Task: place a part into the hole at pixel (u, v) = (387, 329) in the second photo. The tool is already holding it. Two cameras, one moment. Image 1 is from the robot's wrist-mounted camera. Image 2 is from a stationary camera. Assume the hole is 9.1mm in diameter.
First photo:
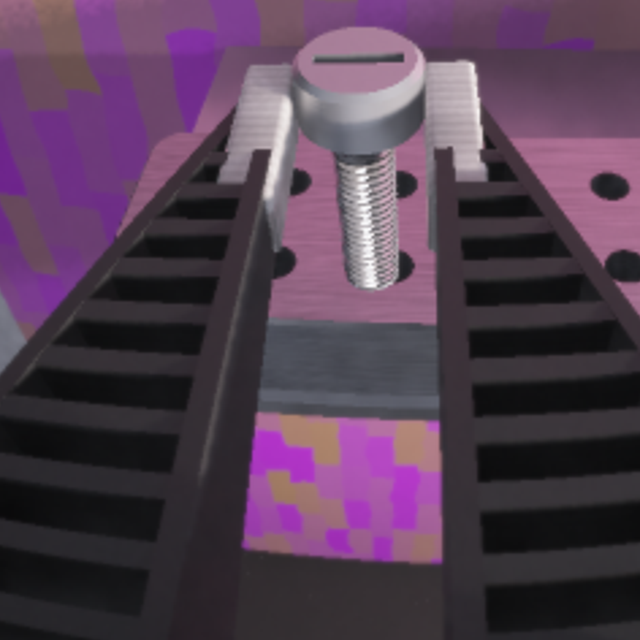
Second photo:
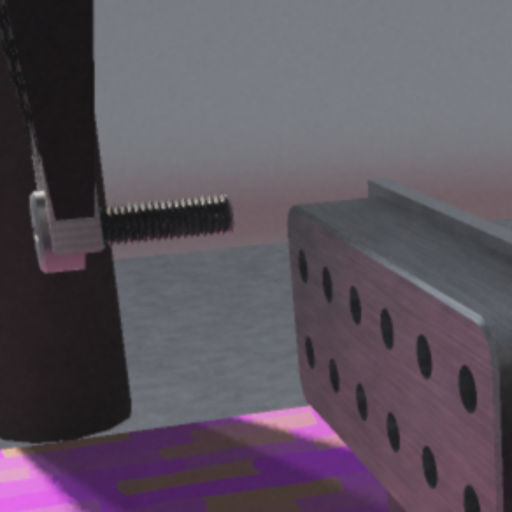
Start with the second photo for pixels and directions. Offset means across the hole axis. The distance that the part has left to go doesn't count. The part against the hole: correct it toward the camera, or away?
away

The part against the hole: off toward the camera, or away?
toward the camera

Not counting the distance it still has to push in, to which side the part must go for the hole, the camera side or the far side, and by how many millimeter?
To the far side, 7 mm.

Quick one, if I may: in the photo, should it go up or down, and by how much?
Down, 27 mm

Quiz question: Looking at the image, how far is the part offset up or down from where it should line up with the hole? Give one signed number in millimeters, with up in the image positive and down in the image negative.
+27 mm
